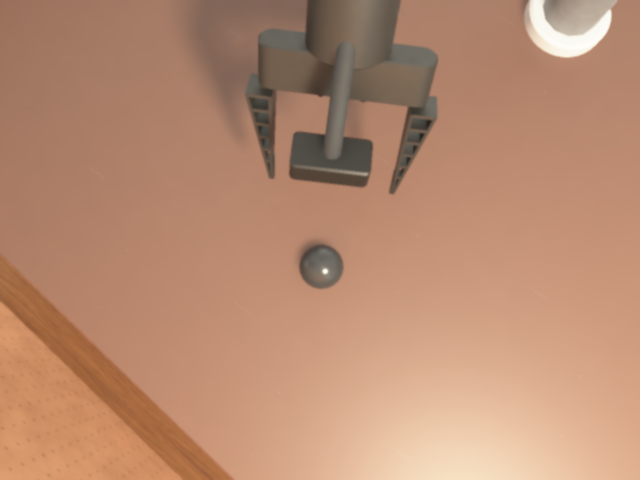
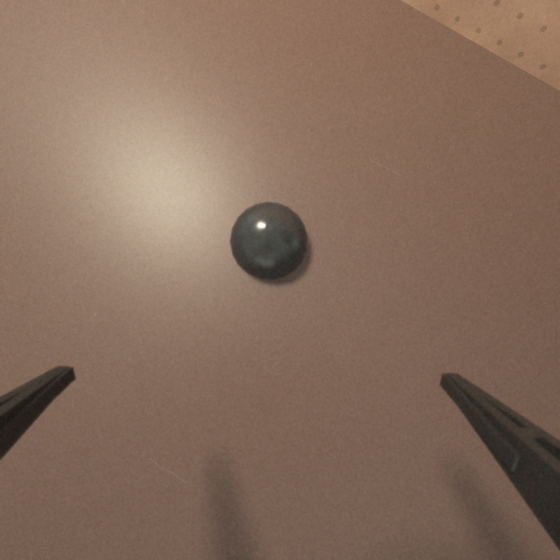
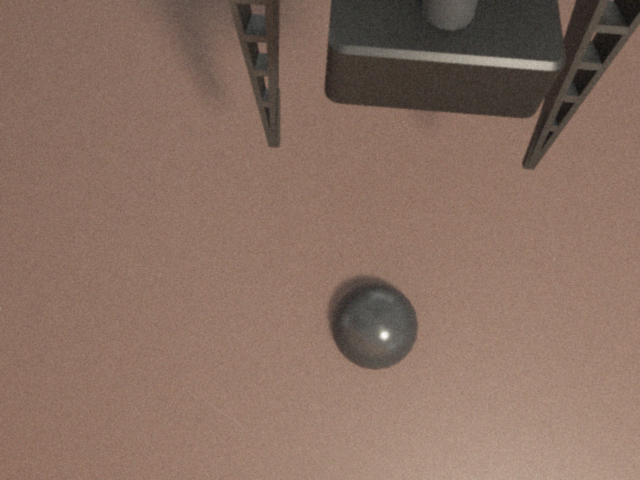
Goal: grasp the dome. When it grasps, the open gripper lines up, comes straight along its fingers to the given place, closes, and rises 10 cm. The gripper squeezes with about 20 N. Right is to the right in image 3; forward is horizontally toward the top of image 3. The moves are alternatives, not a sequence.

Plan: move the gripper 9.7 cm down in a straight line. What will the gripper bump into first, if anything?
The table

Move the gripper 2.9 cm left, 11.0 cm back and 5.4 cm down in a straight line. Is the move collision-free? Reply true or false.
true

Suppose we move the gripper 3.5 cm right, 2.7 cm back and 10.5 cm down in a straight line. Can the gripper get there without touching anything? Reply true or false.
false

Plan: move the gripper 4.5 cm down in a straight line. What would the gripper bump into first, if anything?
Nothing
